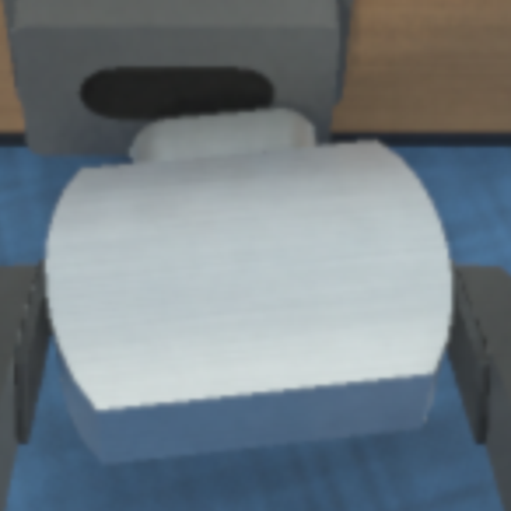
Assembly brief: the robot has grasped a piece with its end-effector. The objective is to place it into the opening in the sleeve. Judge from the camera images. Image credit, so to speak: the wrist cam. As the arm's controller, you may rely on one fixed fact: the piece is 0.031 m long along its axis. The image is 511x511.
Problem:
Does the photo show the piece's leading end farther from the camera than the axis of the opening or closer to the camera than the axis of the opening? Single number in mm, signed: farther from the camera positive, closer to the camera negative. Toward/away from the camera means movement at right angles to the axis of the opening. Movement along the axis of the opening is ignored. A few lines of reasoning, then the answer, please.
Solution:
Tip at (221, 135), opening at (177, 94)
Gap along the axis ≈ 3.0 mm
Pushed straight in, it lands at (221, 112)
Its miss has a component of 17.7 px farther from the camera
Scale that way ≈ 5.99 px/mm
Offset = 17.7 / 5.99 = 3.0 mm
=> 3.0
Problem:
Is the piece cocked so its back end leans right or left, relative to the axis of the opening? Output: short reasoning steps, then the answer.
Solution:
Tip at (221, 135)
30 mm back along its center line: (263, 406)
If it were straight, that would be at (224, 409)
The difference has a component of 39.4 px right
At about 11.3 px/mm, that's 39.4 / 11.3 = 3.5 mm
Its back end leans asin(3.5 / 30) = 7° that way, so its tip points left
=> Right
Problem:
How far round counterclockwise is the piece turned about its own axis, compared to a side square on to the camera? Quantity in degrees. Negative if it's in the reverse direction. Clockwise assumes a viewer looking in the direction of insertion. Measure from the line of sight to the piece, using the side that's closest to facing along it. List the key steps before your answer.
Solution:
Across its tip, its midline runs from (136, 143) to (306, 127)
Square to the camera, that would run from (137, 148) to (306, 122)
So it's rolled about 6° clockwise
=> -6
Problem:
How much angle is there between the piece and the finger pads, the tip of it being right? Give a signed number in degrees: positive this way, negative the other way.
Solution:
-7
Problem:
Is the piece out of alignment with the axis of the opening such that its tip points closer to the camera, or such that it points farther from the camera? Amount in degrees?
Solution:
0°
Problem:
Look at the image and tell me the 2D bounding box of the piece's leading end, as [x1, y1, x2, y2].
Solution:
[136, 109, 306, 160]
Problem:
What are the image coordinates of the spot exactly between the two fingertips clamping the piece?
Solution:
(246, 294)
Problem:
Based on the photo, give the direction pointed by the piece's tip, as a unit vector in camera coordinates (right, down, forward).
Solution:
[-0.12, -0.68, 0.73]
